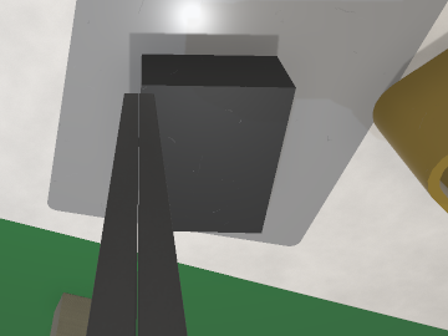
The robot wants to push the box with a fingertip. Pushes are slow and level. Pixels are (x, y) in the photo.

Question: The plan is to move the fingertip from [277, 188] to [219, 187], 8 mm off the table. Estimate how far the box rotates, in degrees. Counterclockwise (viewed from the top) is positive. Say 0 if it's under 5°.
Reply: -19
